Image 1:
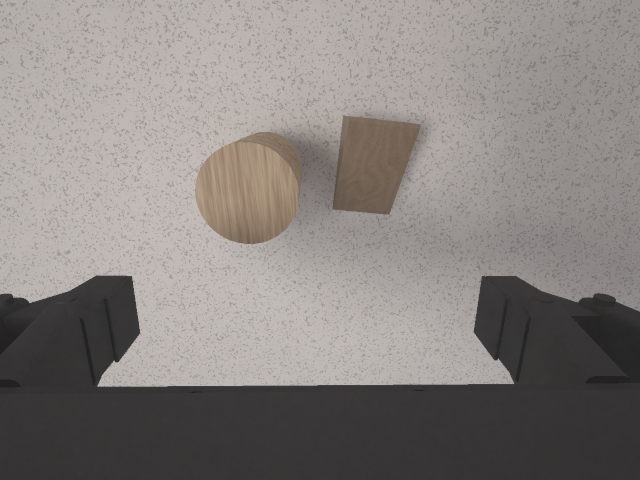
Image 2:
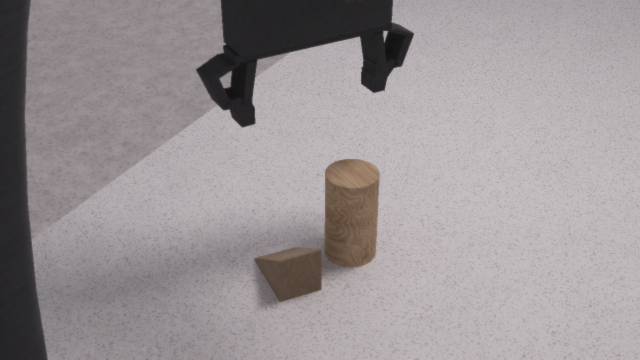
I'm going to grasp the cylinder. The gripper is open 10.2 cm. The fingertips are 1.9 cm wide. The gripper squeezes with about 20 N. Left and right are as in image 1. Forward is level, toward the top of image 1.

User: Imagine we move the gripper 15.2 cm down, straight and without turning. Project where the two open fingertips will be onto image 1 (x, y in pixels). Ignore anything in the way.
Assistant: (231, 197) and (386, 198)

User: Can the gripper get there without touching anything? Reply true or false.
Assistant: false
